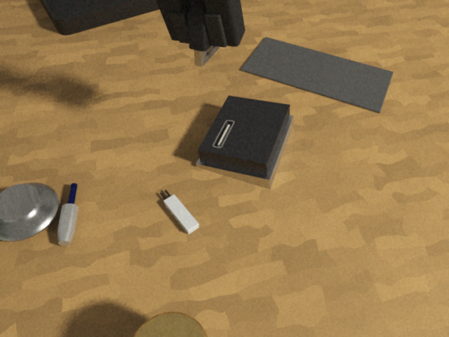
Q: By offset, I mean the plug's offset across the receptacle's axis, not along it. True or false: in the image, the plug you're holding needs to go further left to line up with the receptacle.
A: False
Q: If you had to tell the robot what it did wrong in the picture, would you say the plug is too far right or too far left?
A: I'd say it's too far left.
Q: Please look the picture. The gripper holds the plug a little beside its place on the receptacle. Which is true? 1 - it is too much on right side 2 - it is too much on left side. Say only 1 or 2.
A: 2
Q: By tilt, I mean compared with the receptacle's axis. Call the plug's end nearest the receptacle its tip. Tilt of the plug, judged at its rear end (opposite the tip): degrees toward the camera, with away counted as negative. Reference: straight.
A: -5°
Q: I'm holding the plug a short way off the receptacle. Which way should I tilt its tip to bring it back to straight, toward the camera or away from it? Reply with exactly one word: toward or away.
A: away
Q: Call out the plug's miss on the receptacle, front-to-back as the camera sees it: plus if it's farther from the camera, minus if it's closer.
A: +4.0 mm
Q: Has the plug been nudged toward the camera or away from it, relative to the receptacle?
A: Away from it
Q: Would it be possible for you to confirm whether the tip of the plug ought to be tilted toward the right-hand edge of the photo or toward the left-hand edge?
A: It ought to be tilted toward the right-hand edge.
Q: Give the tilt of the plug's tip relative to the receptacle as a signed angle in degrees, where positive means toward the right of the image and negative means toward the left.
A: -7°
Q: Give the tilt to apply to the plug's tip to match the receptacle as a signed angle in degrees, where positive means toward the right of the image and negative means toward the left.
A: +7°
